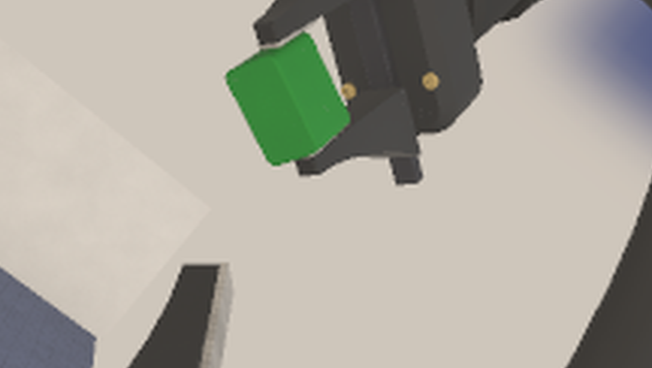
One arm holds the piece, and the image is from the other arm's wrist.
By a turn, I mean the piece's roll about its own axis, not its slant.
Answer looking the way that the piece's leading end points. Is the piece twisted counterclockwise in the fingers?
No
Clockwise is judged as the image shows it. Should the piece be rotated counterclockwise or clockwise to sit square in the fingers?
Clockwise
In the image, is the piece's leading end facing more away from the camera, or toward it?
Toward
